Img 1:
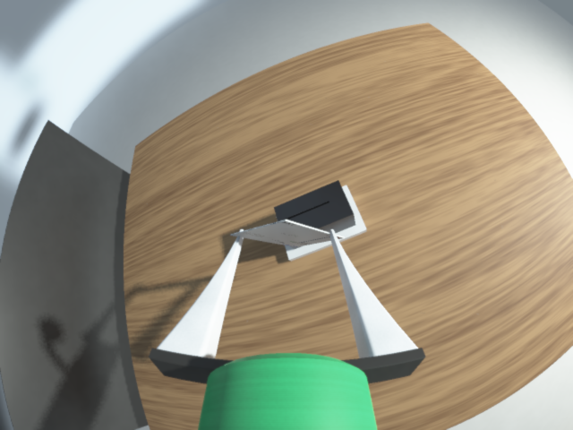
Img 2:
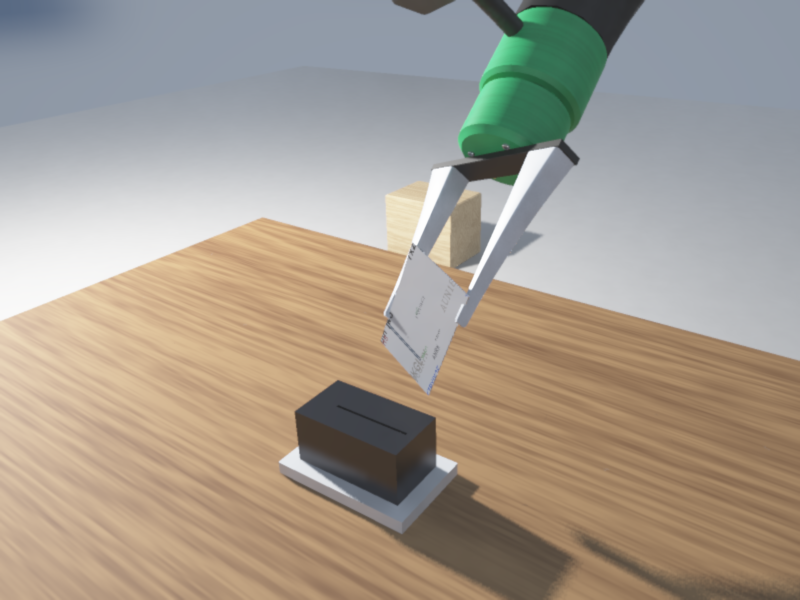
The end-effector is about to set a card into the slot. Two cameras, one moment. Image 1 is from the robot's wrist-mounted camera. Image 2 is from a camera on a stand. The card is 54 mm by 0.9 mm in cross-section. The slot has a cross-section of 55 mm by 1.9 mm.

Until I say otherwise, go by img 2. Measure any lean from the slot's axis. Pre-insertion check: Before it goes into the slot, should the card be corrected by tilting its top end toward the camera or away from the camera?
Its top end should be tilted 14° away from the camera.

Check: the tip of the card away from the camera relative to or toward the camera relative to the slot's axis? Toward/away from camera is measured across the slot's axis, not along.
away

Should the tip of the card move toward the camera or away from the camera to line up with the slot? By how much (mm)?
toward, 36.4 mm

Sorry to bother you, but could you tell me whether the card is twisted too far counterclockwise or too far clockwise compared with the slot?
Clockwise

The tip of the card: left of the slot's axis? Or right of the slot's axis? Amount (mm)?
right, 23.1 mm

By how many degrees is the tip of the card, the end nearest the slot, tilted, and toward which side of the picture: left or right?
15° to the left

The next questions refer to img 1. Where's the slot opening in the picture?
[305, 211]

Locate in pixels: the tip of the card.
[319, 242]

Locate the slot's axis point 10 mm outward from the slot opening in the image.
[303, 207]

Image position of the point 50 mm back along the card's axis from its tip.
[287, 235]

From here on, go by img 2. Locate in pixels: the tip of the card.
[404, 367]

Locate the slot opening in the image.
[370, 419]

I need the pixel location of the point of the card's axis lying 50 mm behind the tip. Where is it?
[423, 312]

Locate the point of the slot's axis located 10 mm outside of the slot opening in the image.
[369, 406]

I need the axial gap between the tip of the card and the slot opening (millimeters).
14.4 mm

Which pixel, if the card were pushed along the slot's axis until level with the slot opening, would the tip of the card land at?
[404, 385]

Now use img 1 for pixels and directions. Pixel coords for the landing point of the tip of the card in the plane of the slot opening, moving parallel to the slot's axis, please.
[321, 245]
